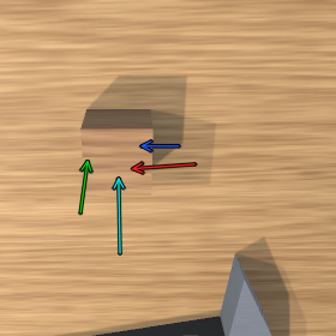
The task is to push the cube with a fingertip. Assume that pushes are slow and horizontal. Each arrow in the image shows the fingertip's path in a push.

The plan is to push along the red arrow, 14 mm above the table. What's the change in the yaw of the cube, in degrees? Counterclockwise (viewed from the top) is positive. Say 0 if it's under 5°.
-32
